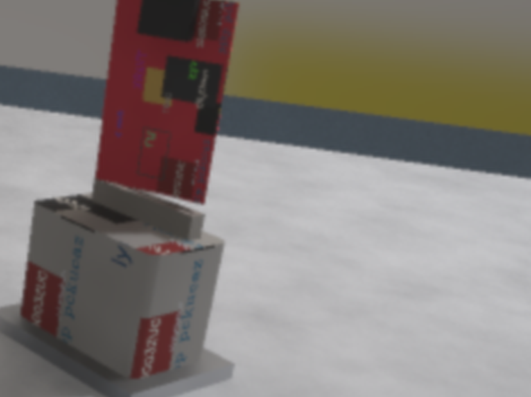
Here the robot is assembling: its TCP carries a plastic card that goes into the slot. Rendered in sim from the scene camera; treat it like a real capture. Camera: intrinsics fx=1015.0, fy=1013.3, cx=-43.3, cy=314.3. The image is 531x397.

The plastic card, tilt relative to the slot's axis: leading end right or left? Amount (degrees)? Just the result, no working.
right, 1.2 deg
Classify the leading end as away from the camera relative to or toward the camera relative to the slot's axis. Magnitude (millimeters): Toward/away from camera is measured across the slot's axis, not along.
Can't tell exactly from this view: probably between 13 mm toward and 3 mm away. A closer look or another angle would help.
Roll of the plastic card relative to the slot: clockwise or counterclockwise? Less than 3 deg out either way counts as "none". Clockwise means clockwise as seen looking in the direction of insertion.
counterclockwise
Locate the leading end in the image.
(148, 191)
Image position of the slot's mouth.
(147, 195)
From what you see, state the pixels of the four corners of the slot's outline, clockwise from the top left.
(103, 178), (106, 178), (195, 212), (191, 213)
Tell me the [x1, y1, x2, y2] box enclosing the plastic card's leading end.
[97, 179, 201, 204]
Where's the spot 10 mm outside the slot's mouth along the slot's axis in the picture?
(151, 173)
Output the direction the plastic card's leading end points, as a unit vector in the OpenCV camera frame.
[-0.06, 0.91, 0.42]
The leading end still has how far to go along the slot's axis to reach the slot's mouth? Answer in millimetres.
2 mm
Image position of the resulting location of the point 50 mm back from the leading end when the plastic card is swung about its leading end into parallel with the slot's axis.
(166, 80)
